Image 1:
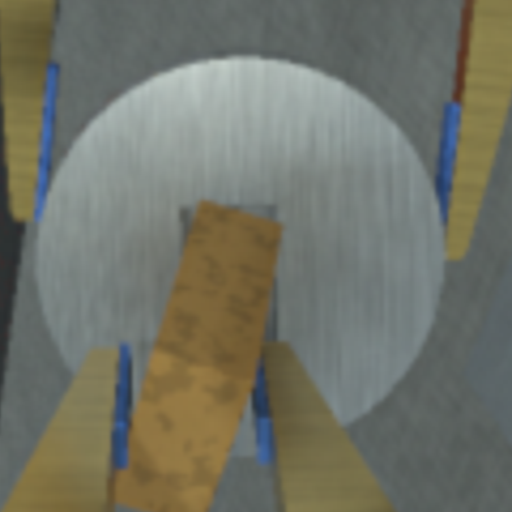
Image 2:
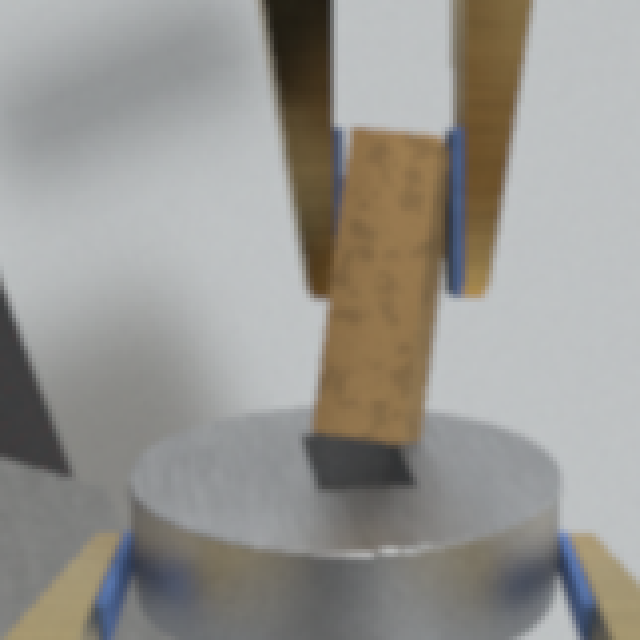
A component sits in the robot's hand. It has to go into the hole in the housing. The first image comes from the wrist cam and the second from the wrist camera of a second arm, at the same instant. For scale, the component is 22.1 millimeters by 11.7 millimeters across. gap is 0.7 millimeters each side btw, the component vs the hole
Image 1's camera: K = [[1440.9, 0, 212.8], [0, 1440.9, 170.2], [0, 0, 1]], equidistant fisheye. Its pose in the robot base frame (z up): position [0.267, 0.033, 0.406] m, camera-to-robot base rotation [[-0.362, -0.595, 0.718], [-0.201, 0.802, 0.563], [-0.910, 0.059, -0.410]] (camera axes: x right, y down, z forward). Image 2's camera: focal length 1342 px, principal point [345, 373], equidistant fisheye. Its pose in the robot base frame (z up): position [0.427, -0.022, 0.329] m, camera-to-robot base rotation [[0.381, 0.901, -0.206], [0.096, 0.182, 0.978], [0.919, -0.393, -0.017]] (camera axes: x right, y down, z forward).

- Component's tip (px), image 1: [219, 279]
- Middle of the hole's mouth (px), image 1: [229, 288]
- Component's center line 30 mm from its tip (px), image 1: [189, 399]
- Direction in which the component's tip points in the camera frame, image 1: [0.12, -0.41, 0.90]
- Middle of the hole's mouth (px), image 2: [356, 459]
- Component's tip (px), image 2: [369, 437]
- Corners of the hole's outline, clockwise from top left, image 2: [300, 434], [390, 430], [419, 486], [318, 491]
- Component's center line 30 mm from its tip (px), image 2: [397, 215]
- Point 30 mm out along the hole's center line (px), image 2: [356, 240]
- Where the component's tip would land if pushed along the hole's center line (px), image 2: [369, 464]
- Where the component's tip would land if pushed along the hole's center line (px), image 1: [218, 272]
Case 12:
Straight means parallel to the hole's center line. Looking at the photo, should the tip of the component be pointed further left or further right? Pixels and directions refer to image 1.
It should be pointed further left.
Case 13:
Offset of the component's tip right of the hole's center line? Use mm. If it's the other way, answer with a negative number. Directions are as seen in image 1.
-1.5
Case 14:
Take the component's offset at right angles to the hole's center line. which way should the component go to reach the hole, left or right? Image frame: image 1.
right
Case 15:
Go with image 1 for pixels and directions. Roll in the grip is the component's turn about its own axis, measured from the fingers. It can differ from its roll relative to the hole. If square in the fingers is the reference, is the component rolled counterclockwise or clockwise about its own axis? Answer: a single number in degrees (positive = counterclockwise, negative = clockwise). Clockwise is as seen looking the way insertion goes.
-17
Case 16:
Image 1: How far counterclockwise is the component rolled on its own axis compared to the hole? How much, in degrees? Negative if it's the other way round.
-18
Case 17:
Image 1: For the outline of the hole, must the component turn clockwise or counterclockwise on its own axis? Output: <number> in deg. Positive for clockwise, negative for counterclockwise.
-18
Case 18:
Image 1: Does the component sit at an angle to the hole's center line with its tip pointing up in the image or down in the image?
Up
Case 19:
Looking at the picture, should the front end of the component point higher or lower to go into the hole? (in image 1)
lower
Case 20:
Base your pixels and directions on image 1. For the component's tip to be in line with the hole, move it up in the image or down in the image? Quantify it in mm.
Down, 2.2 mm
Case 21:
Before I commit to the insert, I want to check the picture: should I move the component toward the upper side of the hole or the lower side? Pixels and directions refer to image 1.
Move it toward the lower side in the picture.
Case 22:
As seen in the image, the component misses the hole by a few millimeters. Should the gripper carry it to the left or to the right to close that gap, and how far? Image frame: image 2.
To the left, 1.7 mm
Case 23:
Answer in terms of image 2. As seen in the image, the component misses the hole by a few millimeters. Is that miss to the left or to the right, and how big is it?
To the right, 1.7 mm
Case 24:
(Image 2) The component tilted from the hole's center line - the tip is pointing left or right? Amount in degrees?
Left, 7 degrees
